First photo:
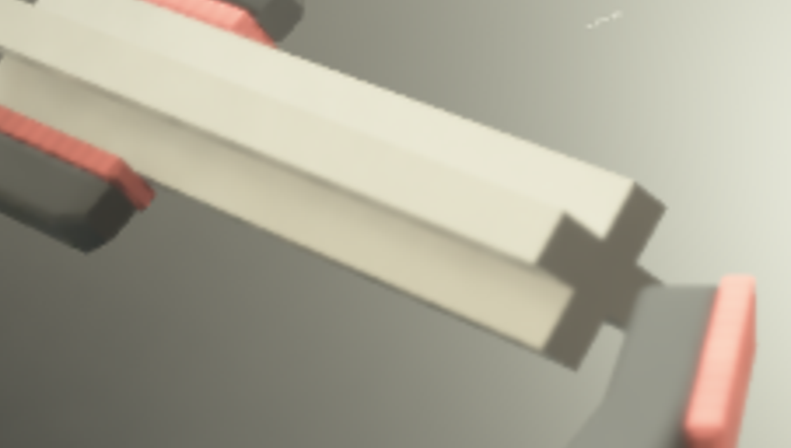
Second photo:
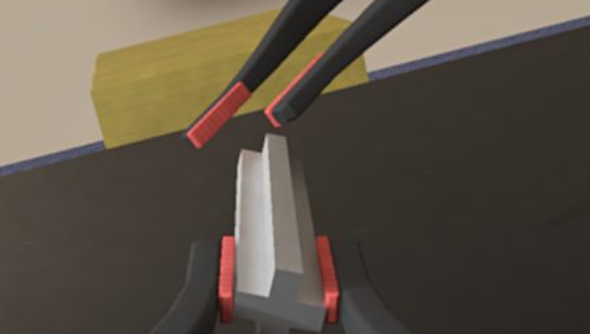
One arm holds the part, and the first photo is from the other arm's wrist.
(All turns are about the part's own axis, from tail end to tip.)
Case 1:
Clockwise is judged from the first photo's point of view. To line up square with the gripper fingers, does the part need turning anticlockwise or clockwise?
Clockwise
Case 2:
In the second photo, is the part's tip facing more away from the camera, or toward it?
Away
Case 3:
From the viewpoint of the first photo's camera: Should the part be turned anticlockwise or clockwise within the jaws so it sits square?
Clockwise
